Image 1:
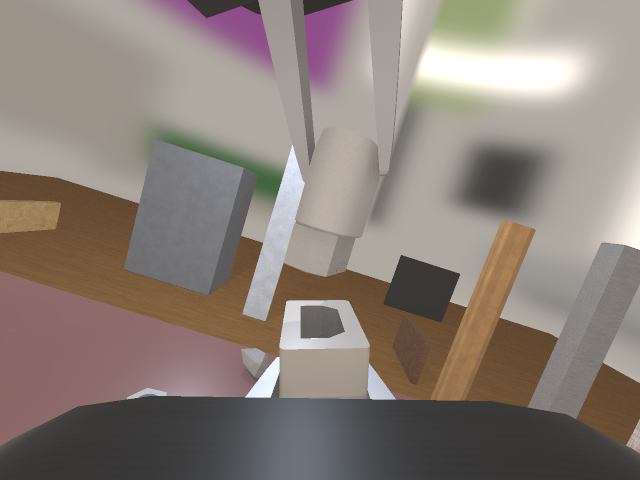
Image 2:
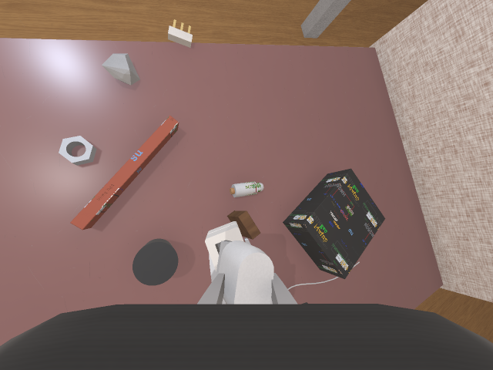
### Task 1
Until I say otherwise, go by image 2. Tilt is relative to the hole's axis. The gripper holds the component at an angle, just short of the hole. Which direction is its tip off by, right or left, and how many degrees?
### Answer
Left, 15 degrees
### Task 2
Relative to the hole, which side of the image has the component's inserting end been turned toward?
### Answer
Left
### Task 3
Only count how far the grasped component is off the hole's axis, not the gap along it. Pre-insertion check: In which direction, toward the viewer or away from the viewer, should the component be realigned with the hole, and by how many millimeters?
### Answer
Away from the viewer, 2.6 mm
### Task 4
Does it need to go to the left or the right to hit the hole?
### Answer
right
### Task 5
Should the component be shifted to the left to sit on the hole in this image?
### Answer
No
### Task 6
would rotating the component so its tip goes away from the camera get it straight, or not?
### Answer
no
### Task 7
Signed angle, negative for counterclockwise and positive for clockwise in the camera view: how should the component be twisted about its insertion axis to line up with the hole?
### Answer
-30°
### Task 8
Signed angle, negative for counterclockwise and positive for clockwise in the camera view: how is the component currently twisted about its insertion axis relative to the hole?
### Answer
30°
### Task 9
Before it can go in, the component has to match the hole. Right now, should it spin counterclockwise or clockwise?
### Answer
counterclockwise
